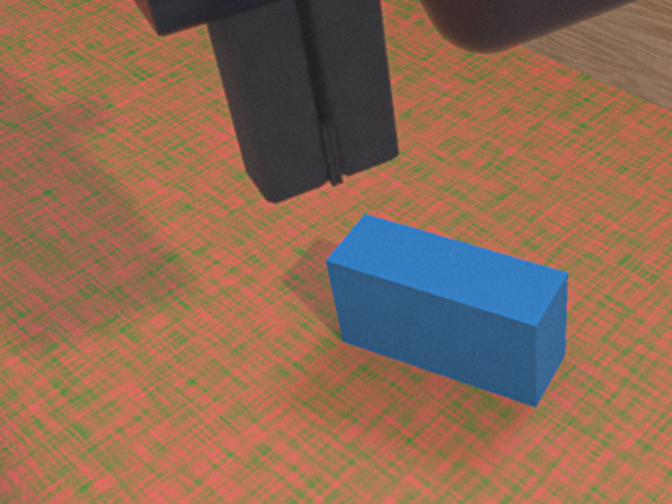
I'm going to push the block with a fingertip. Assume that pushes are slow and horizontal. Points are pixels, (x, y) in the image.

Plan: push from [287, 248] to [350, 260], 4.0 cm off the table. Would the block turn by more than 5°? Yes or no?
No
